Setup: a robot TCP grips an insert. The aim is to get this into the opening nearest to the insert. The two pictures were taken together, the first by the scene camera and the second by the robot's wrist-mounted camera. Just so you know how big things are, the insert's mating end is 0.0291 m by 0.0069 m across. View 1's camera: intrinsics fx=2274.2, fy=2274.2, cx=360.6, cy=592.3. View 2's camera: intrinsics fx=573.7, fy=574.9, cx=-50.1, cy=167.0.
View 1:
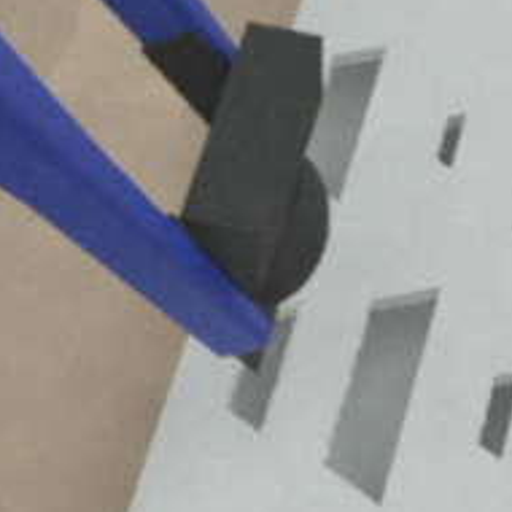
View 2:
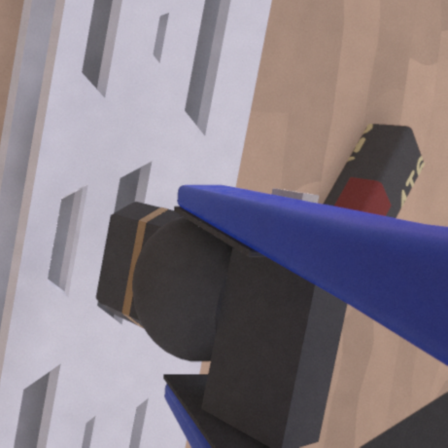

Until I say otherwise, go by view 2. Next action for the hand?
It's lined up and straight, so slide it straight in.
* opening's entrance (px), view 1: [261, 362]
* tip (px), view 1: [259, 308]
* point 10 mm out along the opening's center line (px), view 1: [260, 330]
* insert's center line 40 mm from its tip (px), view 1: [254, 162]
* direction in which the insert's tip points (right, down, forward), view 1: [-0.02, 0.49, 0.87]
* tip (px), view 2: [112, 256]
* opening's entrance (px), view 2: [66, 240]
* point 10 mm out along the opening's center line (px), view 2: [92, 249]
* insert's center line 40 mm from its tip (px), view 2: [270, 314]
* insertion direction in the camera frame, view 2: [-0.51, -0.14, 0.85]
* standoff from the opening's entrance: 16.7 mm
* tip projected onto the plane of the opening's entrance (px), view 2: [66, 240]
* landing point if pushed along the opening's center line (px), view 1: [261, 362]

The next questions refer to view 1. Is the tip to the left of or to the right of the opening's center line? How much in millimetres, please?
0.0 mm
